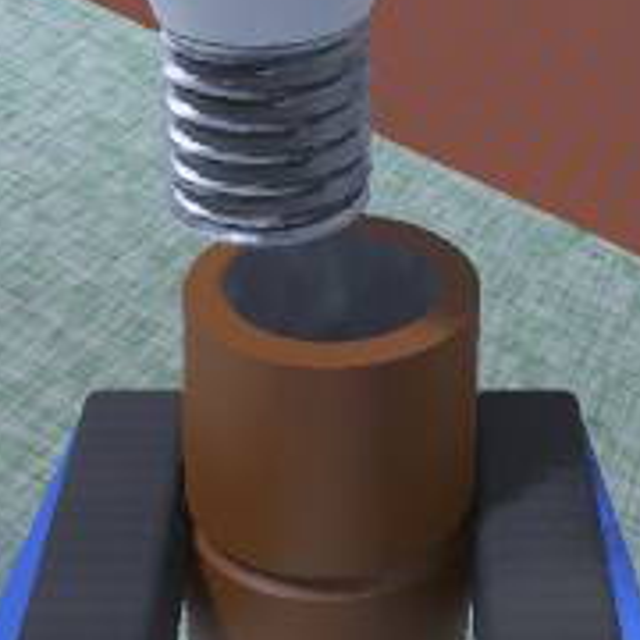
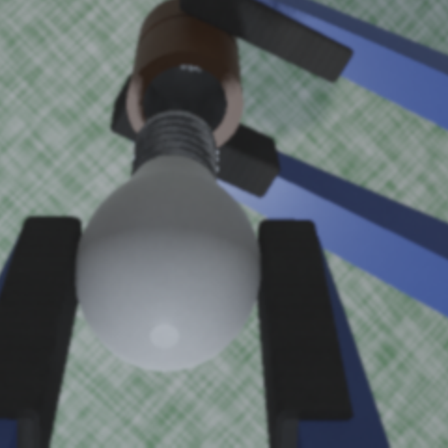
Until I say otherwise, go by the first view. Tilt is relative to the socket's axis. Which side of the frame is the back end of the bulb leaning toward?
Left
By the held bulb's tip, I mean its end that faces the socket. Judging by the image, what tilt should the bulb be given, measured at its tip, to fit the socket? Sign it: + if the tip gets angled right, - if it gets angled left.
-2°
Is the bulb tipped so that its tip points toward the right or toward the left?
Its tip points toward the right.
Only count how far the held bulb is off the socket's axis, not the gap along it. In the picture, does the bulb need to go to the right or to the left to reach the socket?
It needs to go to the right.
